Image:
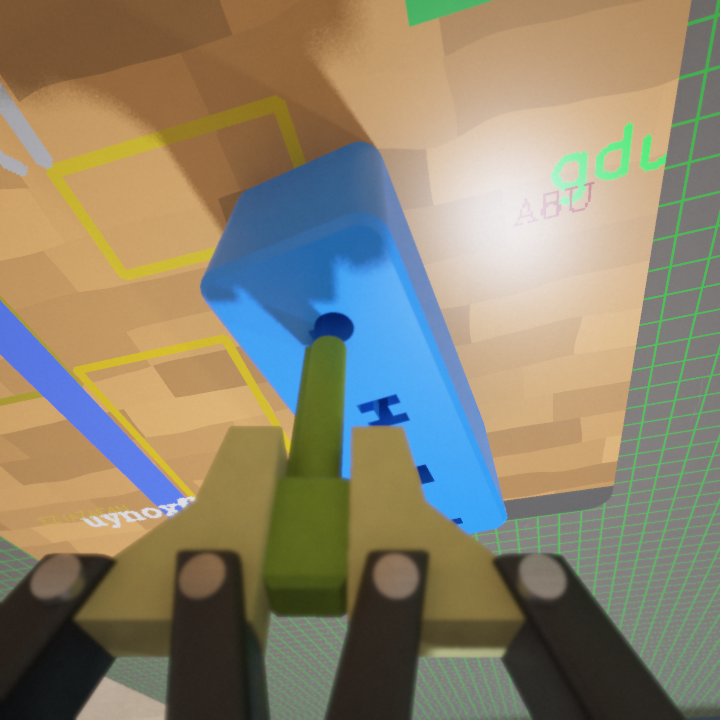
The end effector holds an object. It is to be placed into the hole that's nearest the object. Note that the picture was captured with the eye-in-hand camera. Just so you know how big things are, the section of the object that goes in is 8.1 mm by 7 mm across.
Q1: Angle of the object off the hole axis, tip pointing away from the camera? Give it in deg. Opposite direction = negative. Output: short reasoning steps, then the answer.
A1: Tip at (329, 349)
30 mm back along its center line: (318, 476)
If it were straight, that would be at (319, 481)
The difference has a component of 4.3 px nearer to the camera
At about 3.86 px/mm, that's 4.3 / 3.86 = 1.1 mm
Its back end leans asin(1.1 / 30) = 2° that way, so its tip points further from the camera
Final answer: 2
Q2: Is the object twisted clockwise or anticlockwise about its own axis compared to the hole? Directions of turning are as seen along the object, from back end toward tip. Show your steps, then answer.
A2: Across its tip, its midline runs from (308, 349) to (349, 350)
Matched to the hole, that would run from (310, 356) to (348, 343)
So it's rolled about 23° clockwise
Final answer: Clockwise
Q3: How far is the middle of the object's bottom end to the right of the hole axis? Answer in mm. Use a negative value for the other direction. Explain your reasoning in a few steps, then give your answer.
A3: Tip at (329, 349), hole at (334, 328)
Gap along the axis ≈ 1.5 mm
Pushed straight in, it lands at (329, 344)
Its miss has a component of 3.3 px to the left
Scale that way ≈ 5.12 px/mm
Offset = 3.3 / 5.12 = 0.6 mm
Final answer: -0.6
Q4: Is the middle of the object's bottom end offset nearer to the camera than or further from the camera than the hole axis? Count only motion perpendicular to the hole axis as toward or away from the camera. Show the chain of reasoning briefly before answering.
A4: Tip at (329, 349), hole at (334, 328)
Gap along the axis ≈ 1.5 mm
Pushed straight in, it lands at (329, 344)
Its miss has a component of 16.9 px further from the camera
Scale that way ≈ 3.96 px/mm
Offset = 16.9 / 3.96 = 4.3 mm
Final answer: Further
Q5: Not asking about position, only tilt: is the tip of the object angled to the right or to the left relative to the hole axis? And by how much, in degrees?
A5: 0°
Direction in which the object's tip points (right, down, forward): [0.01, -0.64, 0.77]
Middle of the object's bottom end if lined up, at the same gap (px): (333, 333)
